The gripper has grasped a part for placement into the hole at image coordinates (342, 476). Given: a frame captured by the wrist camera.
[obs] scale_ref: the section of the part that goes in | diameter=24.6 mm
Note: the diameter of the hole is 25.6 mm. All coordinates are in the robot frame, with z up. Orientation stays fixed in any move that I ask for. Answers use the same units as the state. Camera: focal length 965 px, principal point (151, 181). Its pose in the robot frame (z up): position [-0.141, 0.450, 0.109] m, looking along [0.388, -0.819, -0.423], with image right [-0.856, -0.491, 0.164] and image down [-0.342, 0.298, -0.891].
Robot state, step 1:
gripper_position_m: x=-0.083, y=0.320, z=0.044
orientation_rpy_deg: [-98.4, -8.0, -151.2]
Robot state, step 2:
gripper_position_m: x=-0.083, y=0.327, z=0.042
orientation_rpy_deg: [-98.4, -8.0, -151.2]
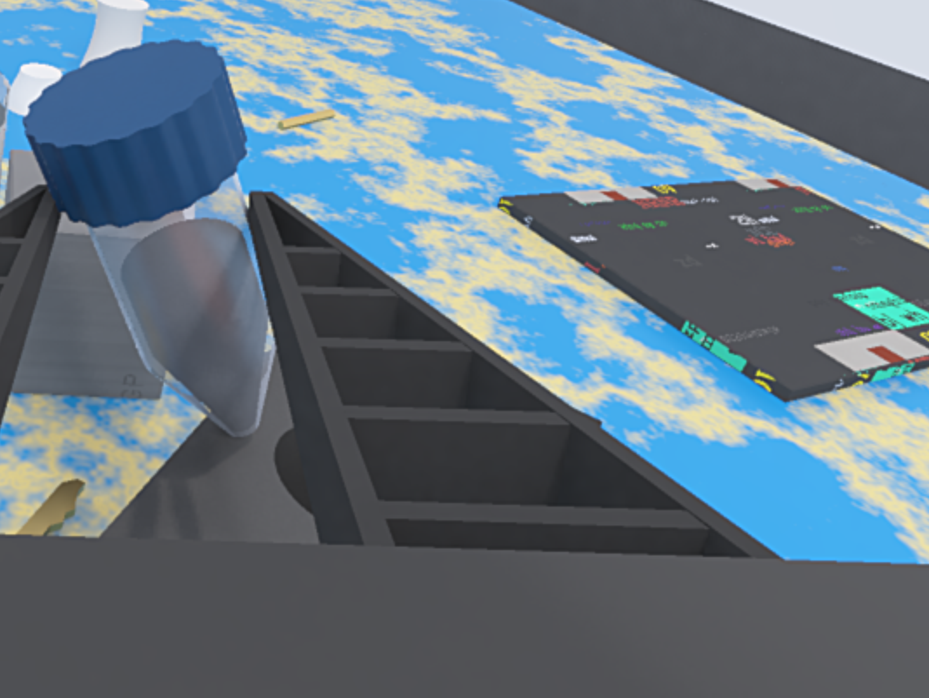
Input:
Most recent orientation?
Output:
[-98.4, -8.0, -151.2]
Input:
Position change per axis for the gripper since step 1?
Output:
x=0.000, y=0.007, z=-0.002
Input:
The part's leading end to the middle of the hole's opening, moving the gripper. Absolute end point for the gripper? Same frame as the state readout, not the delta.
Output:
x=-0.102, y=0.323, z=0.038
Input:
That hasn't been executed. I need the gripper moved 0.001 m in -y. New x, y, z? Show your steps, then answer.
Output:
Now at x=-0.083, y=0.327, z=0.042
Move by x=0.000, y=-0.001, z=0.000
x: -0.083 + 0.000 = -0.083
y: 0.327 - 0.001 = 0.326
z: 0.042 + 0.000 = 0.042
So: x=-0.083, y=0.326, z=0.042
